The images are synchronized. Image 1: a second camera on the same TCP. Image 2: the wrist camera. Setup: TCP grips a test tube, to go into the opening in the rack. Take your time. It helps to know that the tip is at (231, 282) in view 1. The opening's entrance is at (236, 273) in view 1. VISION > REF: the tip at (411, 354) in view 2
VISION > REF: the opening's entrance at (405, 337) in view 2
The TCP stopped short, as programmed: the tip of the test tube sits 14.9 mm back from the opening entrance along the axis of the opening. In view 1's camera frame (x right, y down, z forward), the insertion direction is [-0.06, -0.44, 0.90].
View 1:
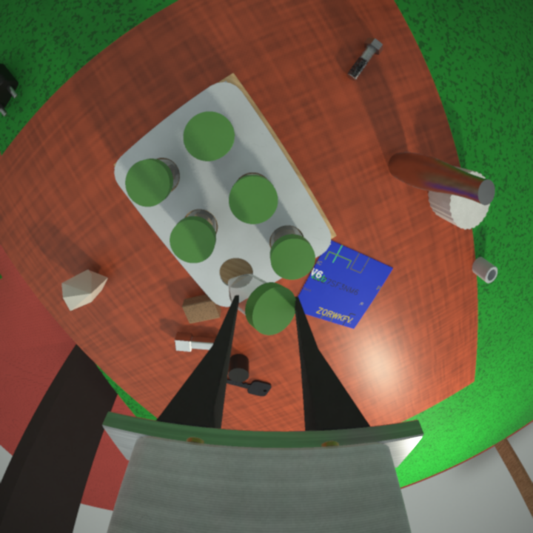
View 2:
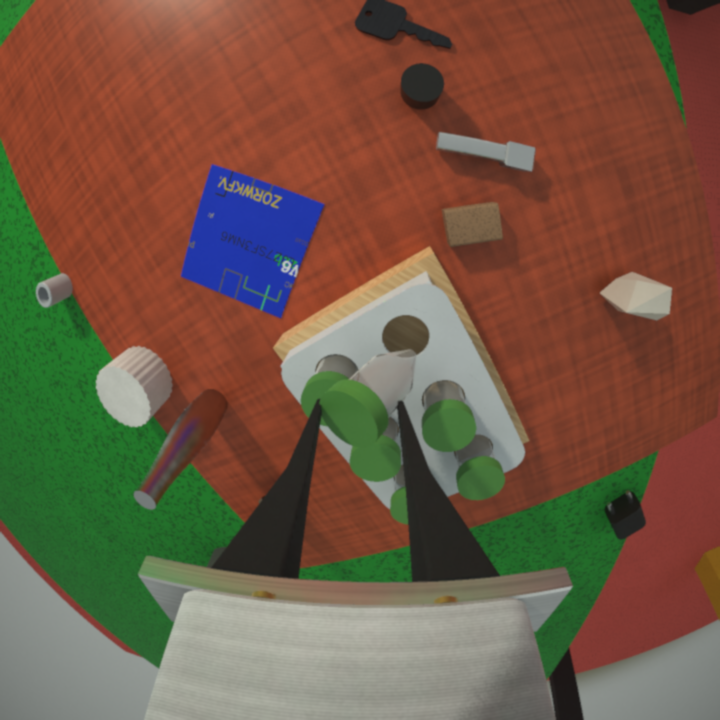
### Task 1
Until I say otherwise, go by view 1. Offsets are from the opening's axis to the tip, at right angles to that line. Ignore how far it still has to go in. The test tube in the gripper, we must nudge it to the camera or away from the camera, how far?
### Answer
Away from the camera, 1 mm.
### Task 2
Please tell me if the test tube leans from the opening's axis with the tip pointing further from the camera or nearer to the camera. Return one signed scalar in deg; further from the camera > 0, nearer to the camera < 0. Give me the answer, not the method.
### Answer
+13
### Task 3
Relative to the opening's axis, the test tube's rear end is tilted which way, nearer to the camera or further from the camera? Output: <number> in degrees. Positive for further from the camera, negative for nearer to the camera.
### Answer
-13
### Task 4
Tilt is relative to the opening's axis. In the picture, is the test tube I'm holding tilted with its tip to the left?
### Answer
Yes
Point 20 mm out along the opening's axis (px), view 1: (235, 288)
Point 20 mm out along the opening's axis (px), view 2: (406, 355)
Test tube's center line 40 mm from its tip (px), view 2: (360, 407)
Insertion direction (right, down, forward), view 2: [0.09, -0.44, 0.89]
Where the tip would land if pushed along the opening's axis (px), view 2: (410, 341)
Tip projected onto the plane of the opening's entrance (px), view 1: (233, 271)
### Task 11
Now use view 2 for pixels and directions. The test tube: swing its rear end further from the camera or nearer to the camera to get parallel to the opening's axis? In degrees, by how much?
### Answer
Nearer, 5 degrees
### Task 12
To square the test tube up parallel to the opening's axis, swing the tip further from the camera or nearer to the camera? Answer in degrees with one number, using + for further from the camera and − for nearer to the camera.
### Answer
+5
